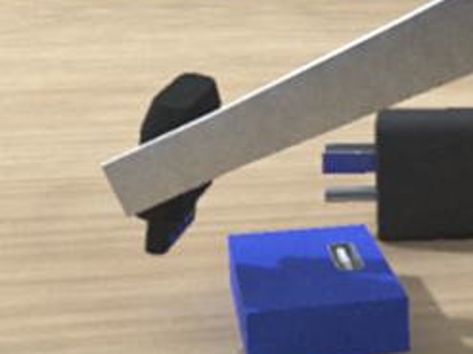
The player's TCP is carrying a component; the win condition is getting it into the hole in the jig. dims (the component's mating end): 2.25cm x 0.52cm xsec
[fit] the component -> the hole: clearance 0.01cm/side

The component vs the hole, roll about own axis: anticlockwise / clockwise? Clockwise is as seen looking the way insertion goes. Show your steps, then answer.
Across its tip, its midline runs from (159, 232) to (181, 236)
Matched to the hole, that would run from (158, 233) to (181, 234)
So it's rolled about 22° clockwise
=> clockwise
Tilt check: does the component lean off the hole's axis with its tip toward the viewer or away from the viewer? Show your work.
If it were straight, the component would be seen about 75° from end-on
It's seen about 62° from end-on
Its rear end leans 75 - 62 = 13° toward the viewer, so its tip points away from the viewer
=> away
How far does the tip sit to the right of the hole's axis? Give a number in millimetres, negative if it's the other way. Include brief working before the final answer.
Tip at (170, 234), hole at (345, 255)
Gap along the axis ≈ 9.0 mm
Pushed straight in, it lands at (172, 270)
Its miss has a component of 173.1 px to the left
Scale that way ≈ 4.25 px/mm
Offset = 173.1 / 4.25 = 40.7 mm
=> -40.7
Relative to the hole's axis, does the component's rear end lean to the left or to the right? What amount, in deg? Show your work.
Tip at (170, 234)
30 mm back along its center line: (182, 119)
If it were straight, that would be at (162, 110)
The difference has a component of 20.4 px to the right
At about 4.55 px/mm, that's 20.4 / 4.55 = 4.5 mm
Its rear end leans asin(4.5 / 30) = 9° that way, so its tip points to the left
=> right, 9°
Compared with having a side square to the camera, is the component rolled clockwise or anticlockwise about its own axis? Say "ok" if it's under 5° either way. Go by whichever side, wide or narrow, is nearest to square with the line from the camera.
clockwise
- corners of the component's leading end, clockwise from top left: (176, 212), (197, 217), (163, 257), (140, 252)
